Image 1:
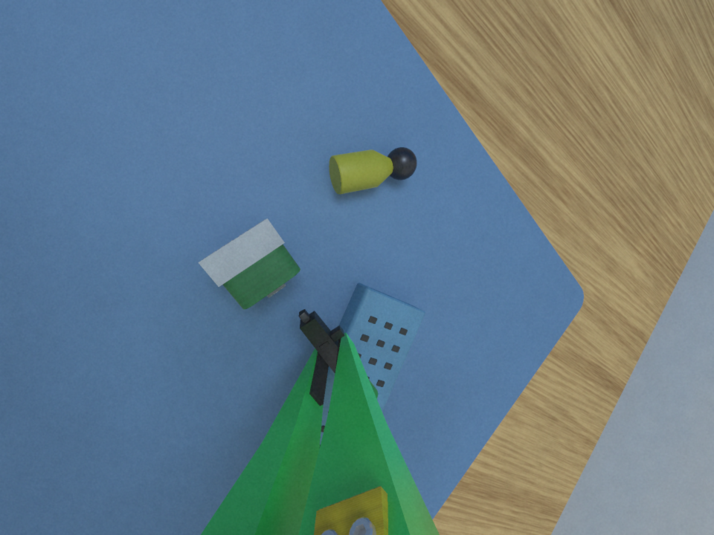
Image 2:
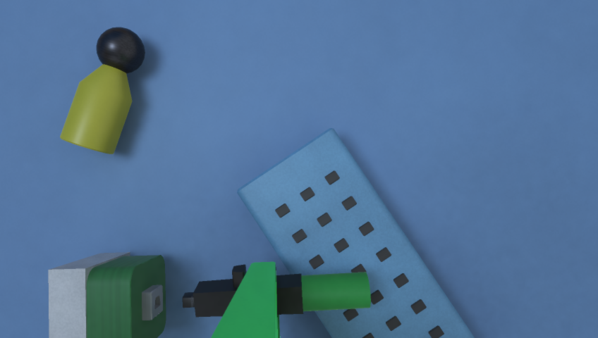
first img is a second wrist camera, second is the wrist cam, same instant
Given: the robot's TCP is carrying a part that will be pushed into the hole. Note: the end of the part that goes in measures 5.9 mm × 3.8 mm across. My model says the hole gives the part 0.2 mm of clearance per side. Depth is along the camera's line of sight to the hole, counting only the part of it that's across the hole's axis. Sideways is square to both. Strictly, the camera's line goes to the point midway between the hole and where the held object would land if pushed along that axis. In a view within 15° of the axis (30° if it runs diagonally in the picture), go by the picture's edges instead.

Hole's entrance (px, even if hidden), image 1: (276, 289)
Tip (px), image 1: (301, 312)
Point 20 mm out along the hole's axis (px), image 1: (298, 317)
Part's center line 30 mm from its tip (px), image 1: (334, 353)
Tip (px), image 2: (184, 299)
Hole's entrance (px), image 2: (157, 301)
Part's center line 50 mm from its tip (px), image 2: (322, 292)
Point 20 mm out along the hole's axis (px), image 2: (208, 300)
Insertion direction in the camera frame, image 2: [-1.00, 0.04, 0.02]
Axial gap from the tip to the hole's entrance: 14.3 mm
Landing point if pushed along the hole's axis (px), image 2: (144, 300)
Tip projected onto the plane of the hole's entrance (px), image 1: (285, 290)
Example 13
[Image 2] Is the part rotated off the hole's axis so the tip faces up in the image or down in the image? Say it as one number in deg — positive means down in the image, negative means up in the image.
1.4
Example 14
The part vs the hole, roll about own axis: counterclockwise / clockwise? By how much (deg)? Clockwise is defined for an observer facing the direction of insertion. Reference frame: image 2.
Unclear from this view: somewhere between 6.0 degrees counterclockwise and 34.0 degrees counterclockwise. A closer look or another angle would help.
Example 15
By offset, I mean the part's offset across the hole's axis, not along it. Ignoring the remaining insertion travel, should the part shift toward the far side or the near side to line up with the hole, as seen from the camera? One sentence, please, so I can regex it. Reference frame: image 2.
It should shift toward the far side.
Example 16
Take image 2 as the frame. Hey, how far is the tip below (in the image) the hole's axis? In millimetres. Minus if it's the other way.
-0.6
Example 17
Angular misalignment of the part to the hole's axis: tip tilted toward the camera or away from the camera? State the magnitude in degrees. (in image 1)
Toward, 0.8 degrees
